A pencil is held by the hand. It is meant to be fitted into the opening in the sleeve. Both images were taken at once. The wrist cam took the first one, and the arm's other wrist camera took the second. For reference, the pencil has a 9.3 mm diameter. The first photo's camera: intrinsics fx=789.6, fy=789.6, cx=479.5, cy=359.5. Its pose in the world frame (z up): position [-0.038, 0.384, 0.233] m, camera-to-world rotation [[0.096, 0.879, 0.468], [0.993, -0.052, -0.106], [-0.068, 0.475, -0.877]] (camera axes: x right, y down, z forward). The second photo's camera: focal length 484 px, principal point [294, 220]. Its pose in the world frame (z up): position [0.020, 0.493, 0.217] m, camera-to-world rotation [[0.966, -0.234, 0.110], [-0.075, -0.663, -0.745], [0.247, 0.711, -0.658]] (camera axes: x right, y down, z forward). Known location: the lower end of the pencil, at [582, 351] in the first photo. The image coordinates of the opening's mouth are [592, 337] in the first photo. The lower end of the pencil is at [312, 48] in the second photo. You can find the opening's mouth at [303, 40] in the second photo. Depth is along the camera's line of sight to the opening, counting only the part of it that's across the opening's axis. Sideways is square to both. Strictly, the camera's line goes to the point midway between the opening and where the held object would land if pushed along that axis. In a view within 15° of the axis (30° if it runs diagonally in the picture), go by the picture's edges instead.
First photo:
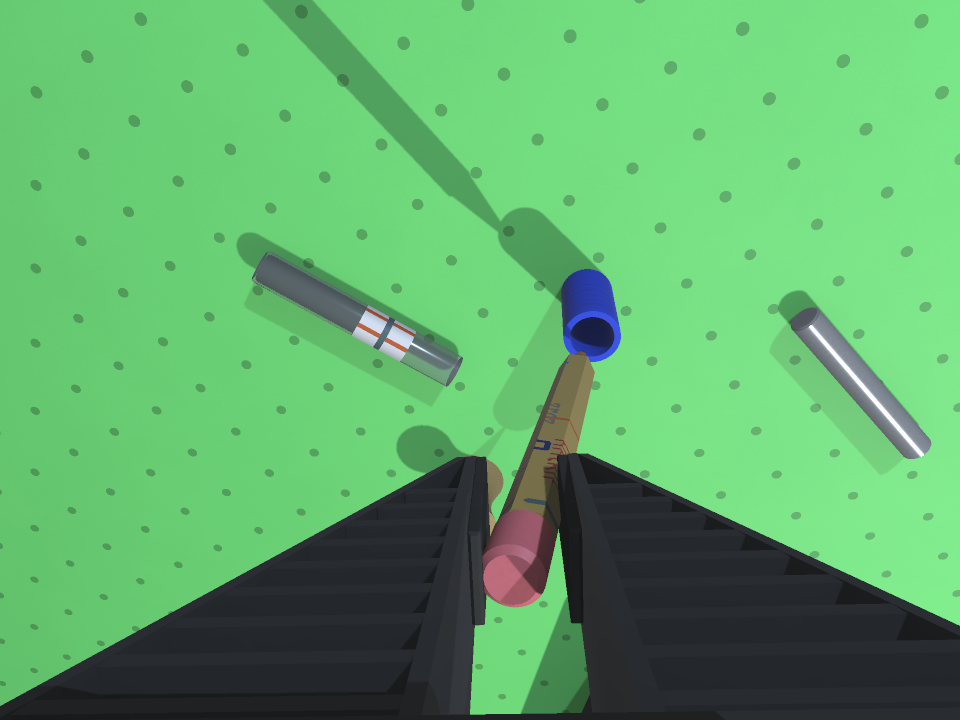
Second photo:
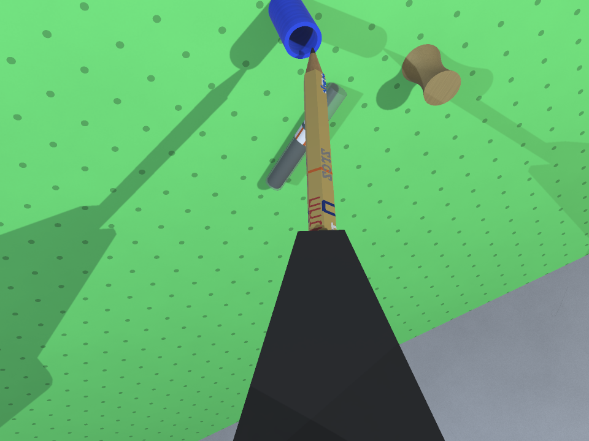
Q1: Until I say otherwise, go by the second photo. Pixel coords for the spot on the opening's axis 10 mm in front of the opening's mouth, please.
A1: [309, 52]
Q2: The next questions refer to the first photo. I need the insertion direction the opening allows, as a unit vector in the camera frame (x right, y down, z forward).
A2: [0.07, -0.47, 0.88]
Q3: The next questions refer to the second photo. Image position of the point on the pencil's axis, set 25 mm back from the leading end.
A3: [314, 87]
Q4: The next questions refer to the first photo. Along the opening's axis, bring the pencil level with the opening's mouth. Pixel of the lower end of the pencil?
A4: [582, 347]
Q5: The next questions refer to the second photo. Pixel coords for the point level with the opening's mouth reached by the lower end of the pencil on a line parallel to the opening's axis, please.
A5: [311, 45]
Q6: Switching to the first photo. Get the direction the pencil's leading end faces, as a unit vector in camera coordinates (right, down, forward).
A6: [0.20, -0.25, 0.95]
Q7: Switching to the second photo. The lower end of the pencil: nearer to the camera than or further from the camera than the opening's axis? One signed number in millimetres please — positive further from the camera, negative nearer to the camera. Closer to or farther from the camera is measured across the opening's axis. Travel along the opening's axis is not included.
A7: 4
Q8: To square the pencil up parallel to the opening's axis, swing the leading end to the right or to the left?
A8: left
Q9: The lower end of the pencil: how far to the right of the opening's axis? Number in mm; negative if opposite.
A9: 2
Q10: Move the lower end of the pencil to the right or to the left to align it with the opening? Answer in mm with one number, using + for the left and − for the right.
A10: 2
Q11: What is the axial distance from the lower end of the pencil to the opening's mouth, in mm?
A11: 2
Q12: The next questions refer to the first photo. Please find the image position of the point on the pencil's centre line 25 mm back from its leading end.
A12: [575, 375]
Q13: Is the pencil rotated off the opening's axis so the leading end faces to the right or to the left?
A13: right
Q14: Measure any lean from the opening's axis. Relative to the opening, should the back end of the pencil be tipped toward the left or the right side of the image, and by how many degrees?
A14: Toward the right side, 5 degrees
